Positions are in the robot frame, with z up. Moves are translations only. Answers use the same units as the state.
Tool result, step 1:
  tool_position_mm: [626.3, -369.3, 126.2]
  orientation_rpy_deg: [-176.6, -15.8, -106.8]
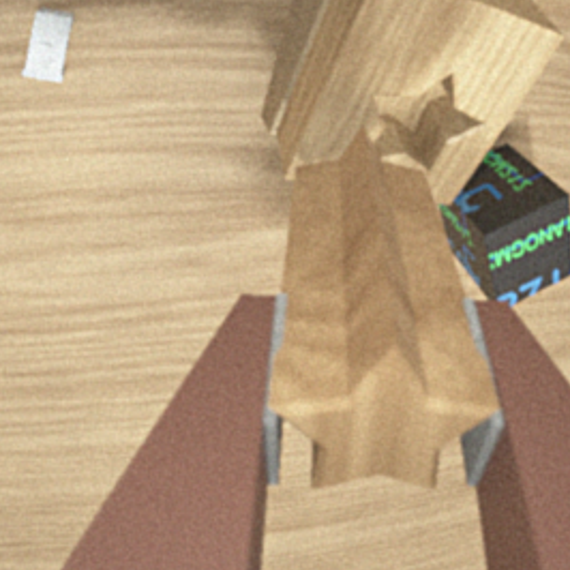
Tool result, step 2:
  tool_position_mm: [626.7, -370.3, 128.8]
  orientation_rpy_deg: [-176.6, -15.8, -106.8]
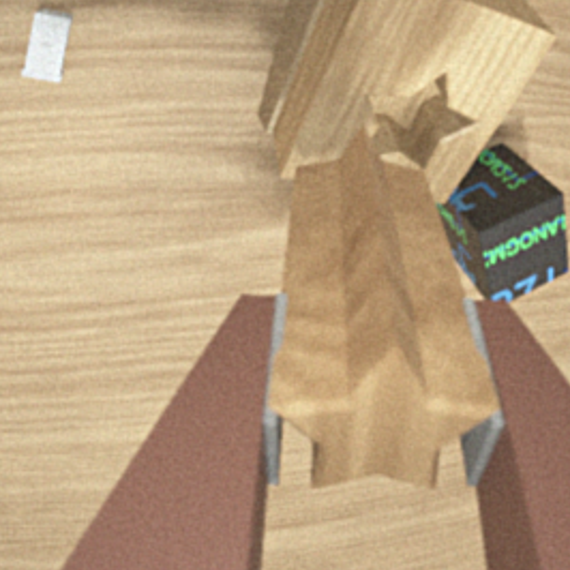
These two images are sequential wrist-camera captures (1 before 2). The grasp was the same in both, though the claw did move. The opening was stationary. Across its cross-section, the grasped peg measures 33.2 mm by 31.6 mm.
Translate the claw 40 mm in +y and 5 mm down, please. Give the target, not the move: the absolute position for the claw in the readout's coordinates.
[626.7, -330.3, 123.8]
